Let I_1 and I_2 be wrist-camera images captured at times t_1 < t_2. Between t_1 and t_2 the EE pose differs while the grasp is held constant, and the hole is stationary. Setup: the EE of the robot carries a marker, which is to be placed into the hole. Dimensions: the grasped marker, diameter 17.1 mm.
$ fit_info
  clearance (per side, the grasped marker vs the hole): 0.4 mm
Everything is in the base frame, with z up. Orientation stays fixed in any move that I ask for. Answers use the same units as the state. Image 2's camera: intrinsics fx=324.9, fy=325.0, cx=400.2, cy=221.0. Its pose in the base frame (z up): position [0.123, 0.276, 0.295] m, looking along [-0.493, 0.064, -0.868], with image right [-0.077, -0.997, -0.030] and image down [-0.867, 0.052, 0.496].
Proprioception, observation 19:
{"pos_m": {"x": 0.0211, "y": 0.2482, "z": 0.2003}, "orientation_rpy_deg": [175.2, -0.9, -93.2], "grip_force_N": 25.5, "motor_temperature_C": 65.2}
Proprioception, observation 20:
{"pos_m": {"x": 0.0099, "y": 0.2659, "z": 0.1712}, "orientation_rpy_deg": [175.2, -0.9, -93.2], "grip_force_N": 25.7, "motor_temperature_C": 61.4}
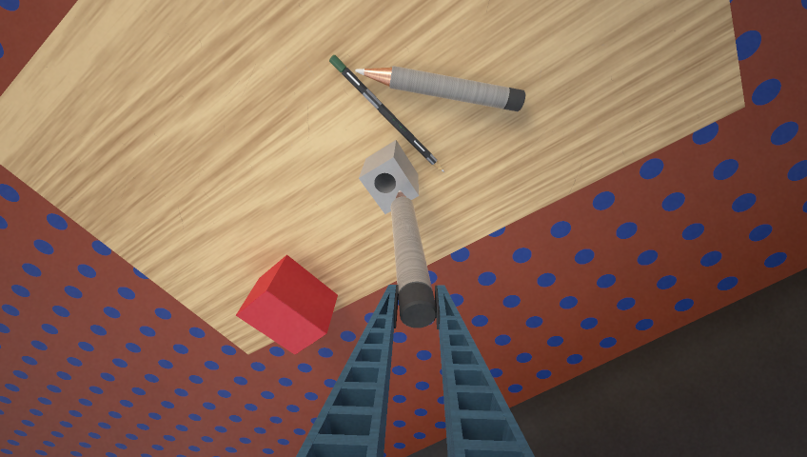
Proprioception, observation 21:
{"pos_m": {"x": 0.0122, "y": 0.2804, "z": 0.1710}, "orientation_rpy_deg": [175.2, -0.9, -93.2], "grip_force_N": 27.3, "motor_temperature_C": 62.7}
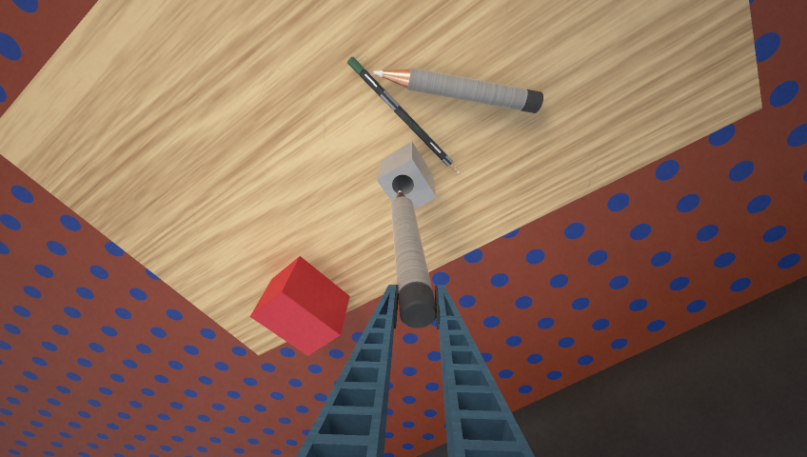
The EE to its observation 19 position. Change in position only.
{"x": 0.0089, "y": -0.0322, "z": 0.0293}
